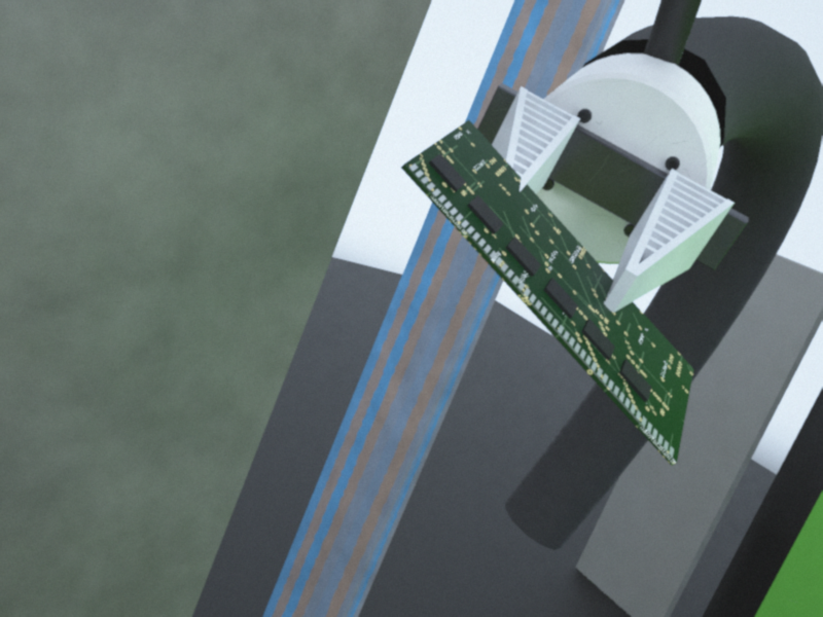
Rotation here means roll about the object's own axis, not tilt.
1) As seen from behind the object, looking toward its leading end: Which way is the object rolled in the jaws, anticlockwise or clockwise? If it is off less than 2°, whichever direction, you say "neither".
anticlockwise
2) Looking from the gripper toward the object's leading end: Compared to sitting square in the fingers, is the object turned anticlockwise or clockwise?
anticlockwise
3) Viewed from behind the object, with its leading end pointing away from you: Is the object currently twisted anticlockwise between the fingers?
yes
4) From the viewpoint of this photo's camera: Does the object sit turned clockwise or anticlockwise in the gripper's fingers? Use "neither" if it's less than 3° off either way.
clockwise
